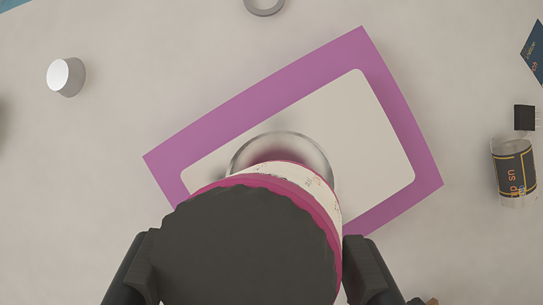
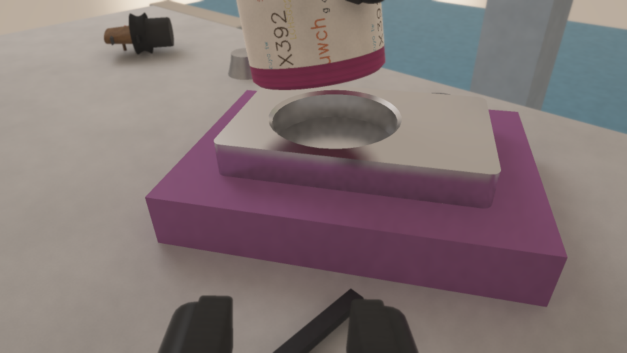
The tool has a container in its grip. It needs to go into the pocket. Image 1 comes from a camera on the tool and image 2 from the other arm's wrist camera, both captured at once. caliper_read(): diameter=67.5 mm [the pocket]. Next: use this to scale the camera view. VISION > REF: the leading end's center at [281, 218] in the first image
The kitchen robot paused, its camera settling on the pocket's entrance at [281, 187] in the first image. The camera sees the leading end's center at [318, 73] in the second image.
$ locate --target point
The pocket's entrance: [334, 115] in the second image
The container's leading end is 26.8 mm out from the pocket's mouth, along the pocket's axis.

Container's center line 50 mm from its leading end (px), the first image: [257, 255]
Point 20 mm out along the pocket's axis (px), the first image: [281, 195]
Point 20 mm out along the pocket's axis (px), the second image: [334, 80]
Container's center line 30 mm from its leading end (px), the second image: [309, 8]
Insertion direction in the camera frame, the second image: [0.02, 0.83, 0.55]
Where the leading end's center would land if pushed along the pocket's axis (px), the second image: [319, 122]
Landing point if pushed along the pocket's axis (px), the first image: [280, 205]
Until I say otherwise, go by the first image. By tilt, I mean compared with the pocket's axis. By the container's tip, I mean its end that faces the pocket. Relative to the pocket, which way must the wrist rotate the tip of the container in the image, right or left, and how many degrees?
Left, 12 degrees
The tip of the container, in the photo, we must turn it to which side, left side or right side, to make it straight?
left
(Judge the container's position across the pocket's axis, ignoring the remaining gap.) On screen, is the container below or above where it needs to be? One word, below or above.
below
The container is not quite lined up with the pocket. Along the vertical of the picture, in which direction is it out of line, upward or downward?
Downward
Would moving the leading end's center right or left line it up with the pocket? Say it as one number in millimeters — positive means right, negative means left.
0
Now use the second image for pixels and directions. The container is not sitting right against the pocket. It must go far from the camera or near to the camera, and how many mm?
Far from the camera, by 8 mm.
